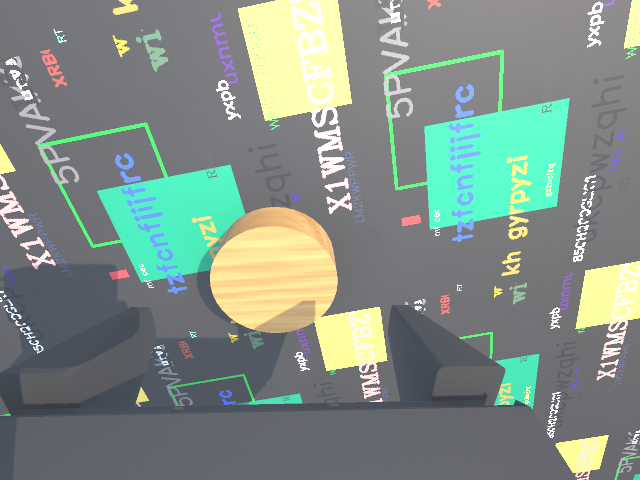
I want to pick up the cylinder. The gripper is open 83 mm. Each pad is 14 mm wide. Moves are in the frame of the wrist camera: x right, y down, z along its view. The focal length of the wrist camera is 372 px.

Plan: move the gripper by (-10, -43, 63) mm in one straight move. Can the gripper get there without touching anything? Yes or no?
Yes

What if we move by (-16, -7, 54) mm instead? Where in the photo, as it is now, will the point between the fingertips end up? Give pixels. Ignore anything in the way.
(254, 284)

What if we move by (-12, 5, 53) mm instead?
(262, 308)

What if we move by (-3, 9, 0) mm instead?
(264, 344)

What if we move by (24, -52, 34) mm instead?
(337, 188)

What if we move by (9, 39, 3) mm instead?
(300, 426)

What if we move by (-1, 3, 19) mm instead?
(276, 317)

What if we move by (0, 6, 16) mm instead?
(278, 327)

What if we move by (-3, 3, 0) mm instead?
(264, 330)
